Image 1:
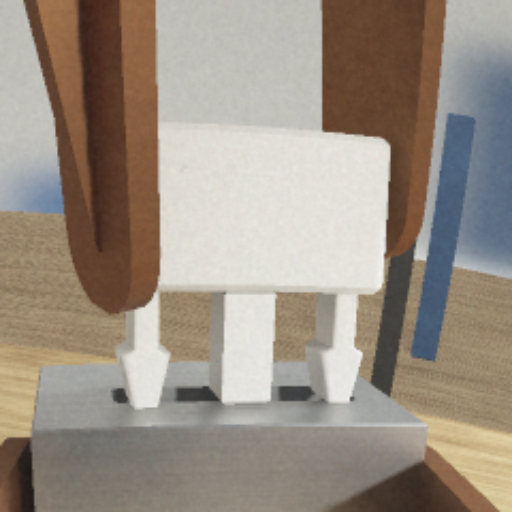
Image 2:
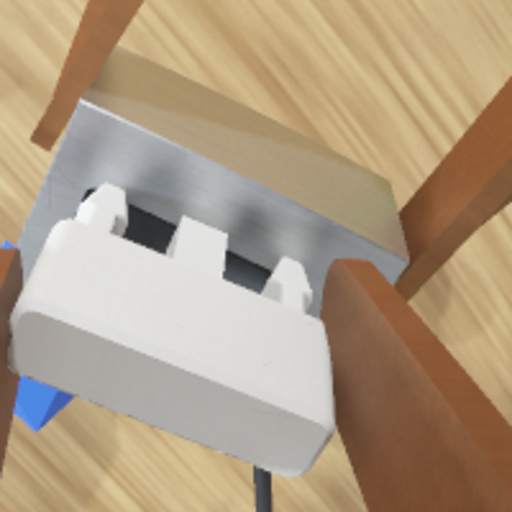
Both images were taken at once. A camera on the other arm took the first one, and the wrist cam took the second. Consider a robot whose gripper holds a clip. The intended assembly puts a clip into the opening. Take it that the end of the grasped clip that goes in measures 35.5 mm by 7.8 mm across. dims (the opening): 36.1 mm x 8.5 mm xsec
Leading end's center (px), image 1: (238, 397)
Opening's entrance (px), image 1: (234, 393)
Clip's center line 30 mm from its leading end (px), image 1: (246, 188)
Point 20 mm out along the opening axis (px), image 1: (239, 259)
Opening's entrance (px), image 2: (188, 258)
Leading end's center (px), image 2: (195, 245)
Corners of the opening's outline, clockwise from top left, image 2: (89, 184), (307, 288), (280, 330), (67, 230)
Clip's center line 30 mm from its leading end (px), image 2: (174, 356)
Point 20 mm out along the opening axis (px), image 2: (174, 329)
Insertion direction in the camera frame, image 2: [0.15, -0.59, 0.79]
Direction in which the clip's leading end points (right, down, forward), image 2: [0.15, -0.59, 0.80]
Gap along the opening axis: 0 mm
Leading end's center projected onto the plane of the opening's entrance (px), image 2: (195, 244)
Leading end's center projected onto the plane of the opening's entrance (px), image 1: (238, 398)

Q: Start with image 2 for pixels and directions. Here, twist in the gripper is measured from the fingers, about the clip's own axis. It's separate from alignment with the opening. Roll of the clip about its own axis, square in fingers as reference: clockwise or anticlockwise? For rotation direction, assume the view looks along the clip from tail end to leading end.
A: Clockwise

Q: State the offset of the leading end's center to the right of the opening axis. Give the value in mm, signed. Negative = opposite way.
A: 1

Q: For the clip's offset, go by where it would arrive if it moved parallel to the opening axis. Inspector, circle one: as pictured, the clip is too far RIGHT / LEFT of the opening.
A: Right

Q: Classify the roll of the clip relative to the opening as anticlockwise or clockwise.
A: Anticlockwise

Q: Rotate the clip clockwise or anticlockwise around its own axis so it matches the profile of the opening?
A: Clockwise

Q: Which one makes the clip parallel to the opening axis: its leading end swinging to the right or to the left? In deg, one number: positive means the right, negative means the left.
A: 0

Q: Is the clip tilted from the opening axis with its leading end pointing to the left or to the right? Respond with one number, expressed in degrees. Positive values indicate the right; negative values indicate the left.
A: 0

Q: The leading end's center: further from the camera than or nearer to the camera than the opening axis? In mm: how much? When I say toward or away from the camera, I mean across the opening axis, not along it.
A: Nearer, 3 mm

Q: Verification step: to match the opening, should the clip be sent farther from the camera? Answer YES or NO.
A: YES
